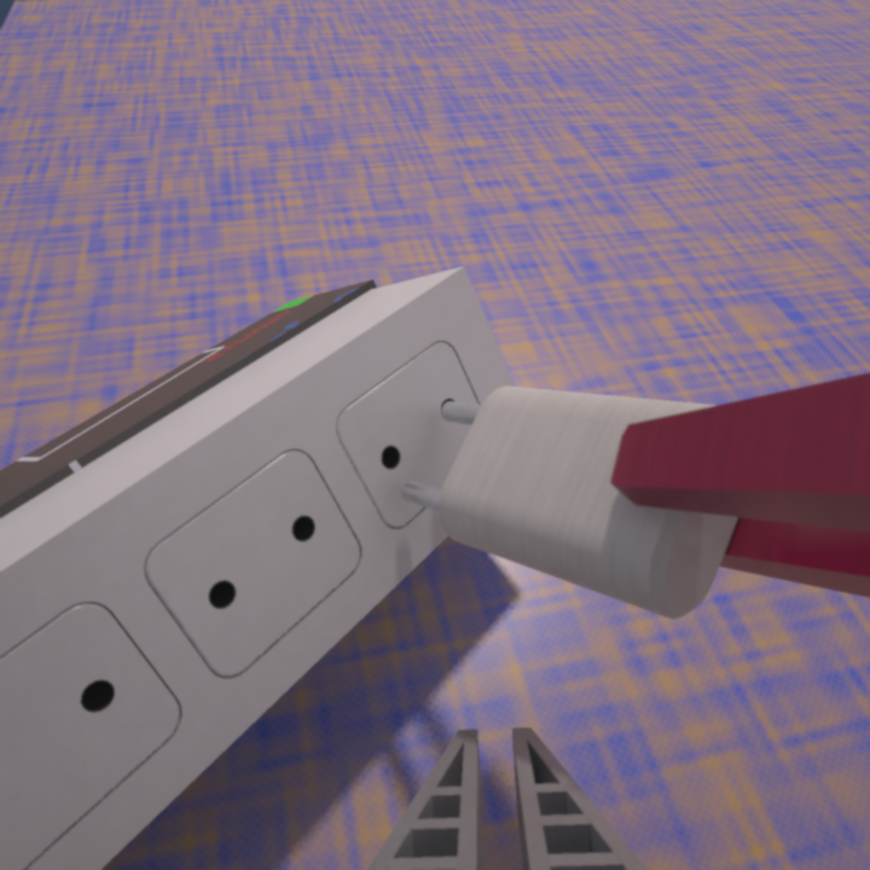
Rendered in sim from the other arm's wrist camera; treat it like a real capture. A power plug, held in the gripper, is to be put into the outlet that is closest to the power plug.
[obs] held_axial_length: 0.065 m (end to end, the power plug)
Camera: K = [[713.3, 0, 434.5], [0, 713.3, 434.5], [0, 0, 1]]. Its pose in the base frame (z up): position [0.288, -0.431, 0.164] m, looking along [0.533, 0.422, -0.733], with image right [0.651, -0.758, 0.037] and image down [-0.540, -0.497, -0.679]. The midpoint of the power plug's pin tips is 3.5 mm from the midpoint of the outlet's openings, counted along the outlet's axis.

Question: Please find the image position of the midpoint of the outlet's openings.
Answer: (421, 432)

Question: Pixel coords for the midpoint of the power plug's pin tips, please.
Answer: (428, 450)

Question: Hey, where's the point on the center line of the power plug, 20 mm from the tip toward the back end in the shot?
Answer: (493, 465)

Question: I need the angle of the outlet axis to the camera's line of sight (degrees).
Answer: 39

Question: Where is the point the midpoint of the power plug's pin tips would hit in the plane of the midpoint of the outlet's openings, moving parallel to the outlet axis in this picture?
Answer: (418, 450)

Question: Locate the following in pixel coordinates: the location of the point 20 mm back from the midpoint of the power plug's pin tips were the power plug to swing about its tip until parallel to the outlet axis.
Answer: (495, 453)

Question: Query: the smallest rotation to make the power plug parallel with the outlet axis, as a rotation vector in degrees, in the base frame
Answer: [-4, 2, 3]

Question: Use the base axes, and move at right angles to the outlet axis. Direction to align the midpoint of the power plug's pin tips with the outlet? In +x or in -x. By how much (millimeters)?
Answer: 2.7 mm +x

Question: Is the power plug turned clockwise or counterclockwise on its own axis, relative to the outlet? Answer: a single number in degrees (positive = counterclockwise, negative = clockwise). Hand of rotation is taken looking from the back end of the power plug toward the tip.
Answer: 29

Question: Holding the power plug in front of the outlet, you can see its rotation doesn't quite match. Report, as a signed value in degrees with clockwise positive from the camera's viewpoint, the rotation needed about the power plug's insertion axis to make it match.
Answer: +29 degrees

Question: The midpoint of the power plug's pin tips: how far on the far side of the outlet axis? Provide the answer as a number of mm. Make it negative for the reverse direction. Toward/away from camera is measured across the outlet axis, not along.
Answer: -0.6

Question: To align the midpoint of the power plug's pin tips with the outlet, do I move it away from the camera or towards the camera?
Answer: Away

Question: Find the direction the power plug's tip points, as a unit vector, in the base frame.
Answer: [0.07, 0.86, -0.51]

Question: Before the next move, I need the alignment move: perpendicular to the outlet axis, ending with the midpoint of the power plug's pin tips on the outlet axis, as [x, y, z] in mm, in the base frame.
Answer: [2.7, 1.6, 2.2]

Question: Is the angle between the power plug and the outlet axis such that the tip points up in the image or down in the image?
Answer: Up

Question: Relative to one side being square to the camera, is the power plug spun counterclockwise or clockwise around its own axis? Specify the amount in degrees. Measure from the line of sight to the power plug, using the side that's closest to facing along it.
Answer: 17° clockwise

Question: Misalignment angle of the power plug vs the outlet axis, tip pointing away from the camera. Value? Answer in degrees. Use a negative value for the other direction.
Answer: 1
